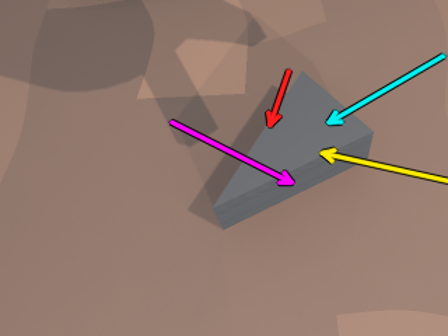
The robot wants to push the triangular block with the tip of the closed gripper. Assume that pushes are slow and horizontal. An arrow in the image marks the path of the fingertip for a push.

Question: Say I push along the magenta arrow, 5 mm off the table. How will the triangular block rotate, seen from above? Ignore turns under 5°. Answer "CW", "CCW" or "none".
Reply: CCW
